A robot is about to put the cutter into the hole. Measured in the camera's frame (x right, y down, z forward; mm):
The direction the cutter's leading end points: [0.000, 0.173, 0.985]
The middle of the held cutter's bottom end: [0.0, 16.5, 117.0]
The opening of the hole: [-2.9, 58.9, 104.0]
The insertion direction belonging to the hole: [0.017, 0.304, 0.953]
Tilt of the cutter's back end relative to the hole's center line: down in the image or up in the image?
Down
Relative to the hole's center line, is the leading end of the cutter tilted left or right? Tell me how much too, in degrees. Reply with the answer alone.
Left, 1°
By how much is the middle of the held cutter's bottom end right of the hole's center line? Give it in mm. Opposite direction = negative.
+2.9
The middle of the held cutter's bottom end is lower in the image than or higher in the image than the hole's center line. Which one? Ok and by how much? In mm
Higher, 44.3 mm
